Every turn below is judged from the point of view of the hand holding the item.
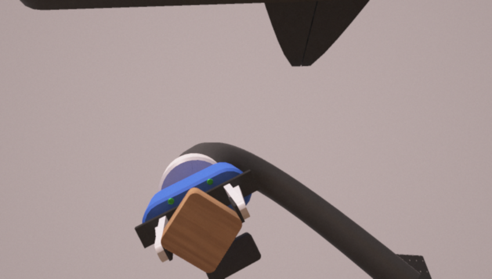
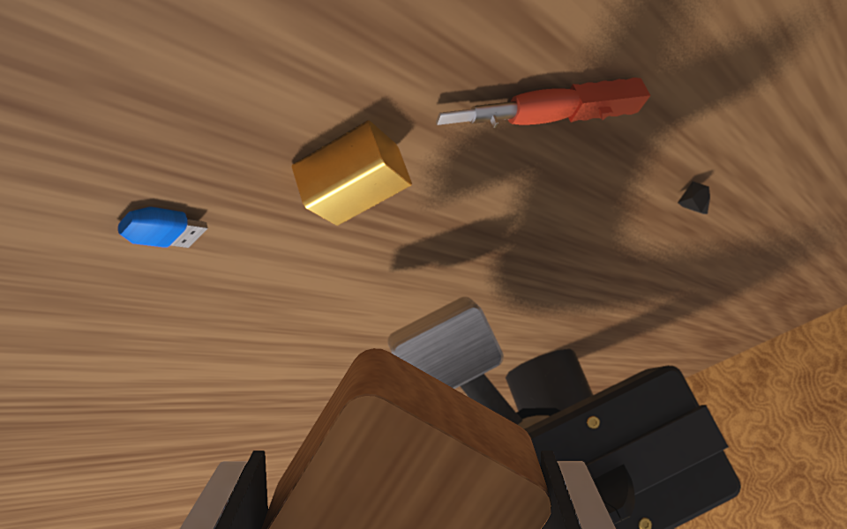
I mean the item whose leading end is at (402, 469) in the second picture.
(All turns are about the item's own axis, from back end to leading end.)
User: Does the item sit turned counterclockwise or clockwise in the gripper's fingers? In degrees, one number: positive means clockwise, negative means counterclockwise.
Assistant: 31.3
